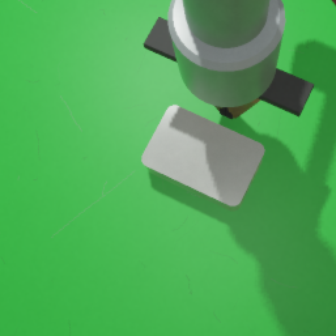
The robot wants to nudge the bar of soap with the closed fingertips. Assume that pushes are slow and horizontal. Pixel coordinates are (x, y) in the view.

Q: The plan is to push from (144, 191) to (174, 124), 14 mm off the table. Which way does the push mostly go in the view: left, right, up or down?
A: up

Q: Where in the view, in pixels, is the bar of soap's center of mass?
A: (204, 158)

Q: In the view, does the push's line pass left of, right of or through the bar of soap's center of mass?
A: Left of it

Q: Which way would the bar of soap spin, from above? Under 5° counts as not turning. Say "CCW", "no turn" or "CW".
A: CW
